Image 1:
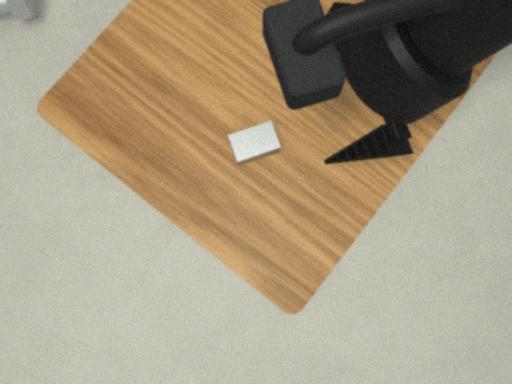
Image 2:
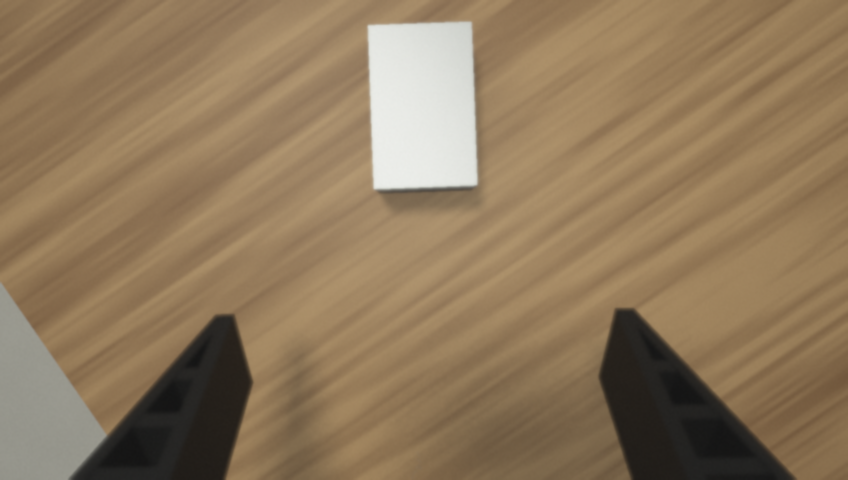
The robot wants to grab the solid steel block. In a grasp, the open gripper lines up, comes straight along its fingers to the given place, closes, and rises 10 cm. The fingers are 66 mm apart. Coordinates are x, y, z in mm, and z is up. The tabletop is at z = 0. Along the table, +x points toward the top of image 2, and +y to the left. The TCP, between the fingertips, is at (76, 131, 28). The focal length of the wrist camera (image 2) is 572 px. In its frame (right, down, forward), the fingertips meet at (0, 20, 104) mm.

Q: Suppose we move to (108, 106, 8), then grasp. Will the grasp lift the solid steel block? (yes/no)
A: no

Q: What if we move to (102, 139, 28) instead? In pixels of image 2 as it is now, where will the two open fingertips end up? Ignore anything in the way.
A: (201, 209) and (564, 203)

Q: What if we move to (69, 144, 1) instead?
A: (223, 358) and (510, 354)

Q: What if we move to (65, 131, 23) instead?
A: (252, 407) and (598, 402)
